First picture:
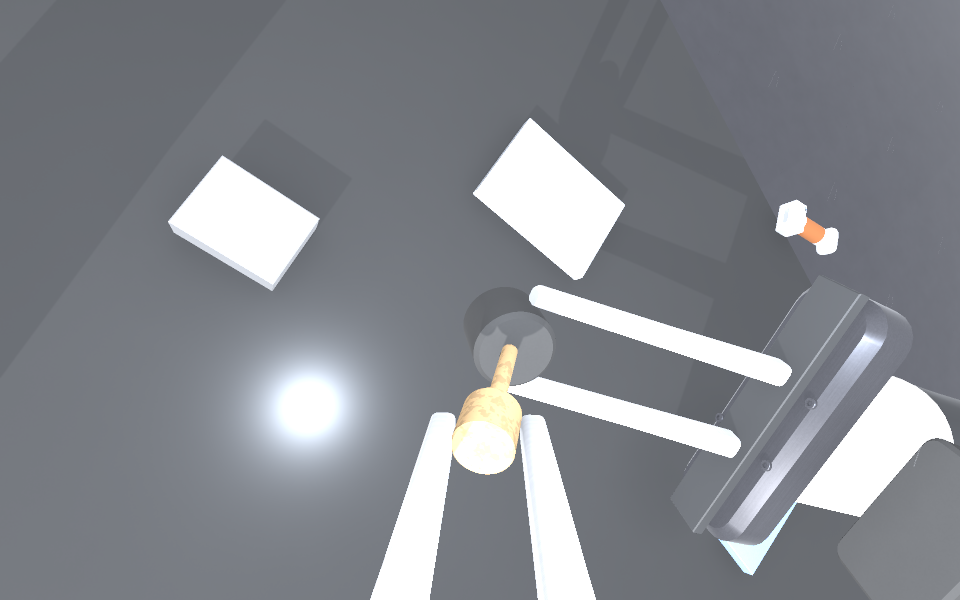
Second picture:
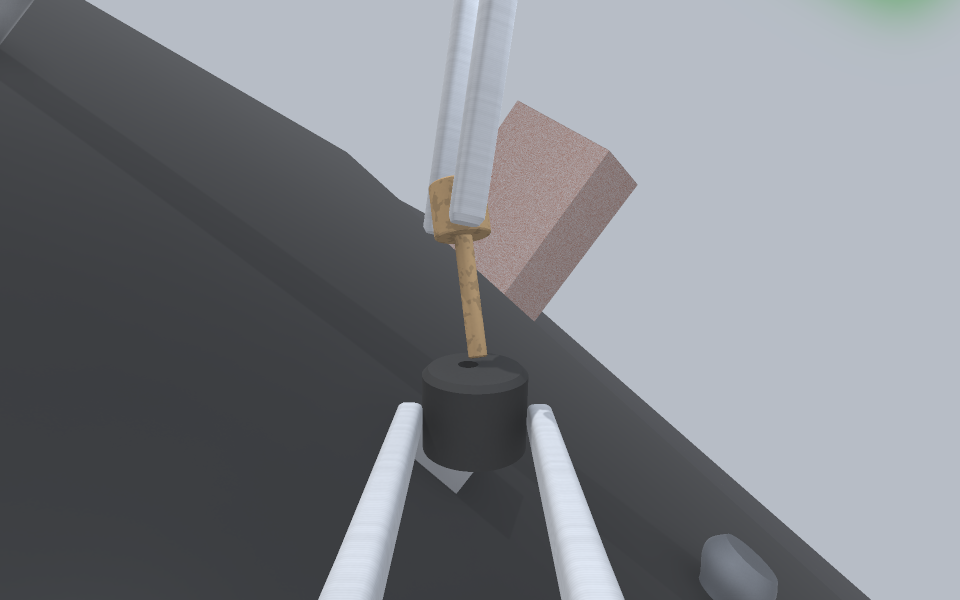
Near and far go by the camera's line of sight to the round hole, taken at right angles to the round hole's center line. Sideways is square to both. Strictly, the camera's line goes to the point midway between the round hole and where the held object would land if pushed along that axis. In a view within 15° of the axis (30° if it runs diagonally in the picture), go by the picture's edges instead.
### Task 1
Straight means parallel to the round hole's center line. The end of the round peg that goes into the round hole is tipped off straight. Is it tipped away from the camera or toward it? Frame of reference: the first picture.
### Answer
away
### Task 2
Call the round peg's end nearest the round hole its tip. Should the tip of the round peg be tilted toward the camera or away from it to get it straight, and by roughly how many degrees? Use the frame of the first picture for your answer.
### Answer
Toward the camera, 9°
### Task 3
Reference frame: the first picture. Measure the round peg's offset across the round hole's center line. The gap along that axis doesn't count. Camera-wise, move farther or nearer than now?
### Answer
Farther
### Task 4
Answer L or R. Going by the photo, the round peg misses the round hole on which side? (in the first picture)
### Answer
R
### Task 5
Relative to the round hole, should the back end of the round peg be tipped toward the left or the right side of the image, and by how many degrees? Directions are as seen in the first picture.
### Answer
Toward the right side, 20 degrees
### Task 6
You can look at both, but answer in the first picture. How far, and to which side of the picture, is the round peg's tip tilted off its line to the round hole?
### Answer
20° to the right
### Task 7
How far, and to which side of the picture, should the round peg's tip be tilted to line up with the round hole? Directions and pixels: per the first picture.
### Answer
20° to the left
